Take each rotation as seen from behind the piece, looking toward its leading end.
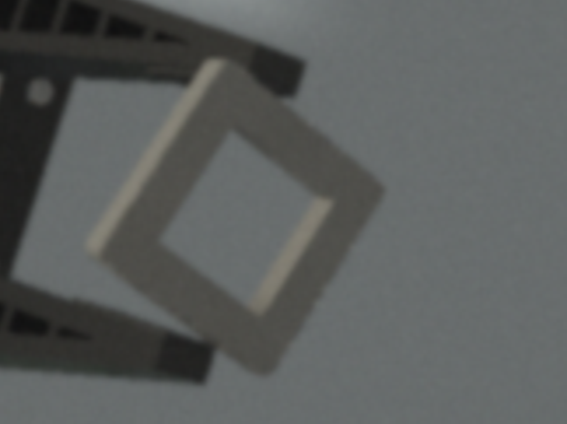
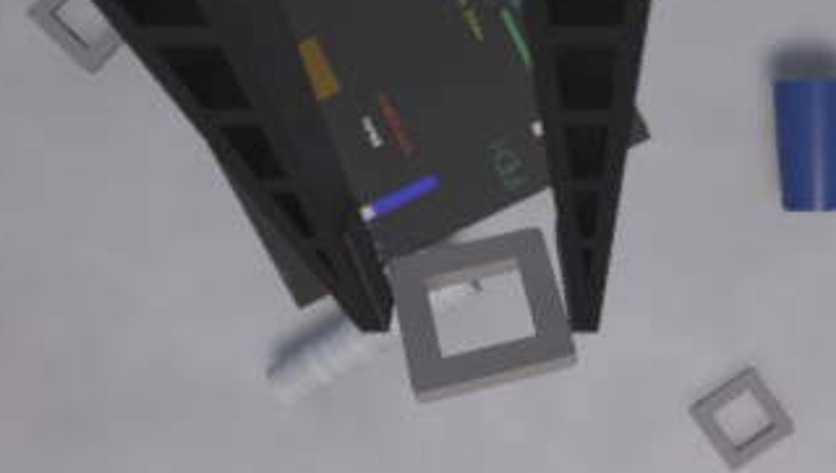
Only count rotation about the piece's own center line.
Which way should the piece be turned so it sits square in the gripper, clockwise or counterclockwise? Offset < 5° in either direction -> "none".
Clockwise

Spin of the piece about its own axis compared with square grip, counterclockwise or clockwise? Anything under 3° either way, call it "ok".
Counterclockwise

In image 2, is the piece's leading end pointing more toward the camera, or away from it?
Away
